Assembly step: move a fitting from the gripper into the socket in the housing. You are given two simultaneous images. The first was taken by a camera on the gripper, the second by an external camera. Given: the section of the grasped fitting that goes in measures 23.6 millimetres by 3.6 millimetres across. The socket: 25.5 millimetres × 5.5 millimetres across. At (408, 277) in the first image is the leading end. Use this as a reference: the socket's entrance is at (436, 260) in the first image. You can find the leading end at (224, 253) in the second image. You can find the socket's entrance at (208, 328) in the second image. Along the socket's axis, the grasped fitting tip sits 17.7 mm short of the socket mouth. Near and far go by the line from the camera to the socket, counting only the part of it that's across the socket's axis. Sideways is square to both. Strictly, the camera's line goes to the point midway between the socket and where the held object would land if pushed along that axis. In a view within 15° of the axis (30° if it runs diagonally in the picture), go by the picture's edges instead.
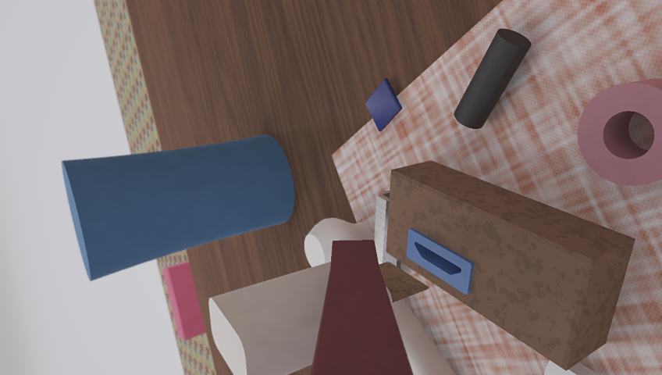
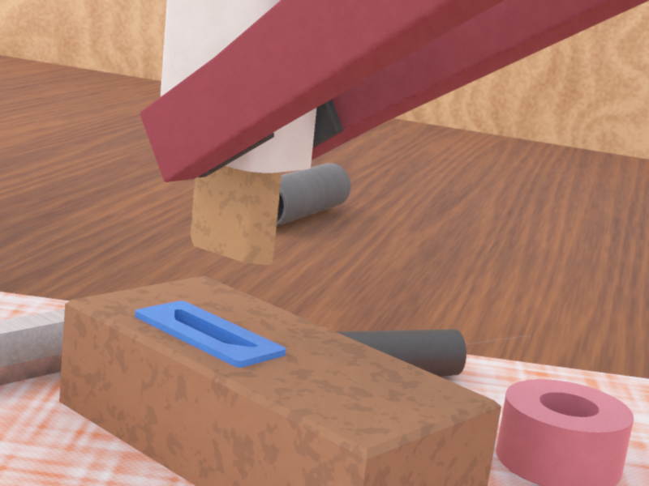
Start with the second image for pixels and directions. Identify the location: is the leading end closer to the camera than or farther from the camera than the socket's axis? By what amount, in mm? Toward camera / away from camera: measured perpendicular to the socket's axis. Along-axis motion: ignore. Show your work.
The second image: leading end at (224, 253), socket at (208, 328)
The first image: leading end at (408, 277), socket at (436, 260)
Let g be the gap along the axis, d the offset away from the second image's camera, and s the offset to the right in the second image
s ≈ 1.7 mm
In the second image it looks 15.7 mm out along the axis: 0.94 g + 0.35 d = 15.7
In the first image it looks 2.3 mm across the axis (down is positive): -0.99 d - 0.1 s = 2.3
Solving: g = 17.6 mm, d = -2.5 mm
Answer: 2.5 mm closer

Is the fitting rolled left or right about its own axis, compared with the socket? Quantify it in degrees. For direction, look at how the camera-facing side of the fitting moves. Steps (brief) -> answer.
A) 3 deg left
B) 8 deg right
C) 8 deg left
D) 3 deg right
Across its leading end, its midline runs from (188, 241) to (263, 265)
Matched to the socket, that would run from (190, 240) to (261, 266)
So it's rolled about 3° right
Answer: D

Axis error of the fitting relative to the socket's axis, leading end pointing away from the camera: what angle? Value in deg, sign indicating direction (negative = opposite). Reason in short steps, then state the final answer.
If it were straight, the fitting would be seen about 74° from end-on
It's seen about 75° from end-on
Its back end leans 75 - 74 = 1° farther from the camera, so its leading end points closer to the camera
Answer: -1

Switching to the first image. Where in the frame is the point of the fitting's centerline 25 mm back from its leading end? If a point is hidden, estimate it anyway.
(352, 297)

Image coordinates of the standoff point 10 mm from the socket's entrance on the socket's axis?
(417, 267)

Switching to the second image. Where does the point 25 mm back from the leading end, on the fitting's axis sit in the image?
(234, 132)

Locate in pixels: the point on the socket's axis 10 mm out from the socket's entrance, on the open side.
(213, 284)

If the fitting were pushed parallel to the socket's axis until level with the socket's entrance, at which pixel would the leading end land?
(216, 333)

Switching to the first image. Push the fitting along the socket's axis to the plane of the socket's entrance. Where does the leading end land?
(441, 264)

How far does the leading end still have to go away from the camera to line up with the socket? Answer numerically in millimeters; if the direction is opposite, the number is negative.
+2.0
